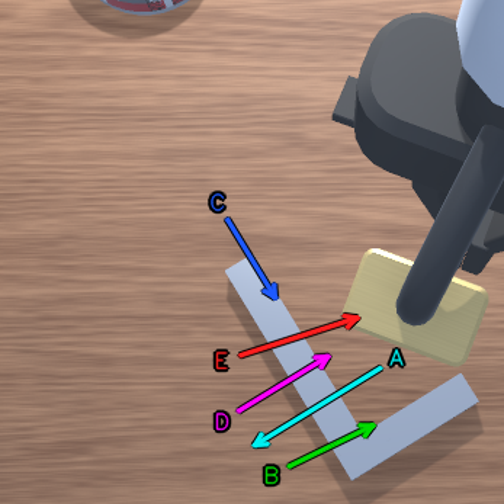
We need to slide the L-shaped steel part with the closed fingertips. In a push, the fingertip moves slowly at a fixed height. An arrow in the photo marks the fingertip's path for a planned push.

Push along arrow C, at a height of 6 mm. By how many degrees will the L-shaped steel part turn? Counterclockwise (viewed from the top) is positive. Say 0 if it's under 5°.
0
